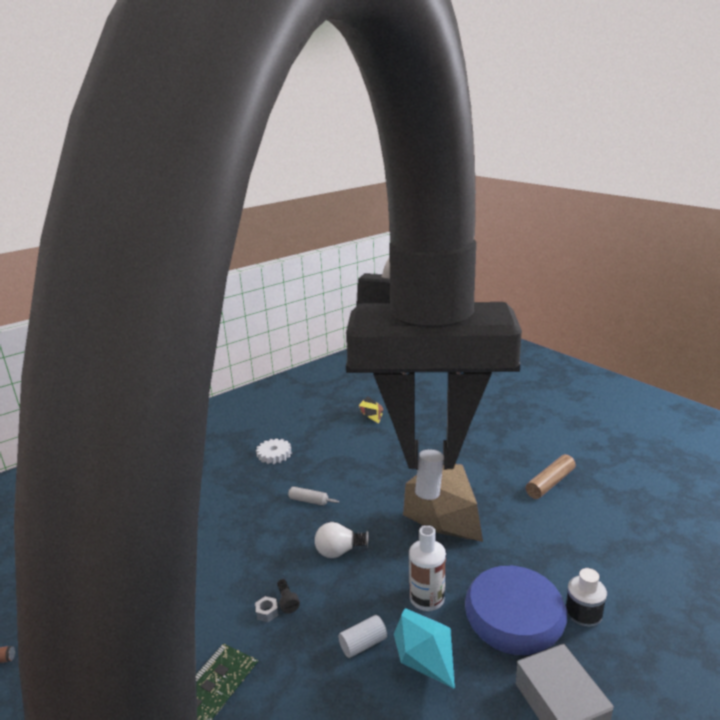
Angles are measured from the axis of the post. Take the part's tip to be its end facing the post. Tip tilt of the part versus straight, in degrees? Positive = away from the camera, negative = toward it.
-4°
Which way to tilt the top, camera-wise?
Toward the camera.
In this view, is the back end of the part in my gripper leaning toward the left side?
No
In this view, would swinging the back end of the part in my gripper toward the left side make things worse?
No
